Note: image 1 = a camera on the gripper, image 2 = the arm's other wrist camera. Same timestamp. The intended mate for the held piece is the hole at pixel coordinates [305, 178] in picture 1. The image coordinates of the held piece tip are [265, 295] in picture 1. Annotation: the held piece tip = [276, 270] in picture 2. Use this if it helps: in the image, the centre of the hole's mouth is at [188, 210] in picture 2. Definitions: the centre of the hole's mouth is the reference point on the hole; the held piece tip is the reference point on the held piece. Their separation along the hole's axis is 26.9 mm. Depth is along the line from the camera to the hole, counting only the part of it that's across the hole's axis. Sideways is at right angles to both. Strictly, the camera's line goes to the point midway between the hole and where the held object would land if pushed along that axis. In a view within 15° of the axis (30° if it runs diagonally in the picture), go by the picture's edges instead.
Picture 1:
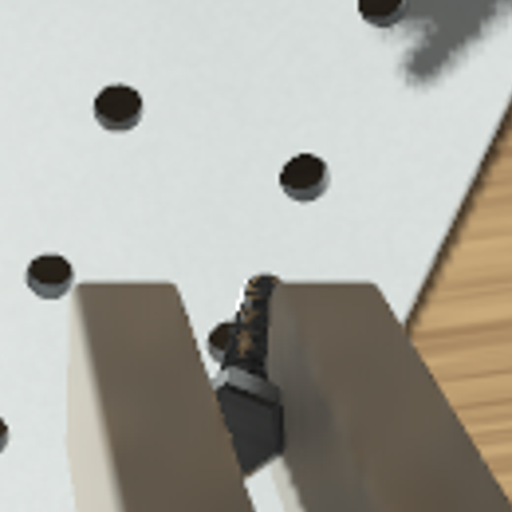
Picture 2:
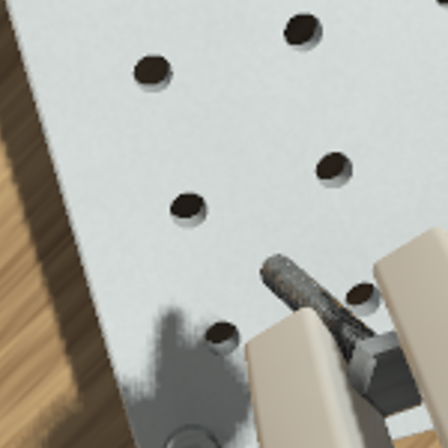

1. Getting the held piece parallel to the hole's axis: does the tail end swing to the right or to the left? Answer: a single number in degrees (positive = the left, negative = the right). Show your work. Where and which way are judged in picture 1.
Tip at [265, 295]
20 mm back along its center line: [241, 398]
If it were straight, that would be at [295, 419]
The difference has a component of 45.0 px to the left
At about 19.23 px/mm, that's 45.0 / 19.23 = 2.3 mm
Its tail end leans asin(2.3 / 20) = 7° that way, so its tip points to the right
=> -7

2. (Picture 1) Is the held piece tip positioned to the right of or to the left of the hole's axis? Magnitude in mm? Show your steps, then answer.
Tip at [265, 295], hole at [305, 178]
Gap along the axis ≈ 26.9 mm
Pushed straight in, it lands at [237, 177]
Its miss has a component of 64.6 px to the left
Scale that way ≈ 13.59 px/mm
Offset = 64.6 / 13.59 = 4.8 mm
=> 4.8 mm left

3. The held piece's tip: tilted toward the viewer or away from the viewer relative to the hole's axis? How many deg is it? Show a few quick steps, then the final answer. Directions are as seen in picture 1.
Tip at [265, 295]
20 mm back along its center line: [241, 398]
If it were straight, that would be at [295, 419]
The difference has a component of 33.3 px toward the viewer
At about 17.66 px/mm, that's 33.3 / 17.66 = 1.9 mm
Its tail end leans asin(1.9 / 20) = 5° that way, so its tip points away from the viewer
=> 5° away

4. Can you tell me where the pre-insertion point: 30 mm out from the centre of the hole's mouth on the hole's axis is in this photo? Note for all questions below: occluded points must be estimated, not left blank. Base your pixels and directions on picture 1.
[353, 312]

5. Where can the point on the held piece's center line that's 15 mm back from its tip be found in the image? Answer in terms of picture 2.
[341, 329]

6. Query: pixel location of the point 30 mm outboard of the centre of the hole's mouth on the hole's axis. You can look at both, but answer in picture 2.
[231, 319]

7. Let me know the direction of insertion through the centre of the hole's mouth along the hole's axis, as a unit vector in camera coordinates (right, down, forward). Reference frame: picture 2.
[-0.09, -0.33, 0.94]

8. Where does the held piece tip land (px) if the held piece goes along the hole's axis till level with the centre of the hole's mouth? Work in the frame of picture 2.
[230, 181]

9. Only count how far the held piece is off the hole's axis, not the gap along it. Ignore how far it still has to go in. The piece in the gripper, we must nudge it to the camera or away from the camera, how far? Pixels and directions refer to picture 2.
Away from the camera, 1.0 mm.
